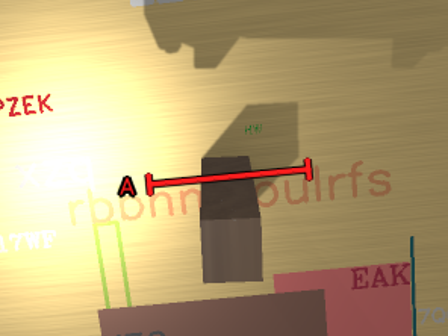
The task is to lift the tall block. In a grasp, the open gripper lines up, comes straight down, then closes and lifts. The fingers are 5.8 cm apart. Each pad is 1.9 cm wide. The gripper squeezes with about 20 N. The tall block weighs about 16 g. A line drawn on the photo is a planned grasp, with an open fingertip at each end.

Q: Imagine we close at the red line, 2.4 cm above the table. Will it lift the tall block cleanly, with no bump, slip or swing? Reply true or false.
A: true
